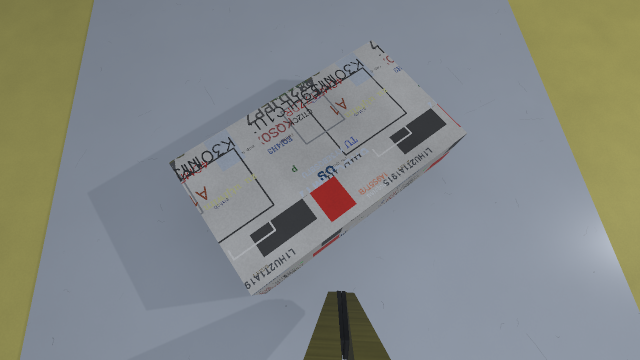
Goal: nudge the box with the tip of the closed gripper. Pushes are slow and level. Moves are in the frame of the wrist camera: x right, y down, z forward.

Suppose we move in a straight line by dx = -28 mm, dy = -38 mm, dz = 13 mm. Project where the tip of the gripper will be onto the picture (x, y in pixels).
(280, 208)

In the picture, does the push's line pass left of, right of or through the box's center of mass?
Left of it

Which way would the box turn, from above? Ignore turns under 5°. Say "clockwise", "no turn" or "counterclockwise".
clockwise
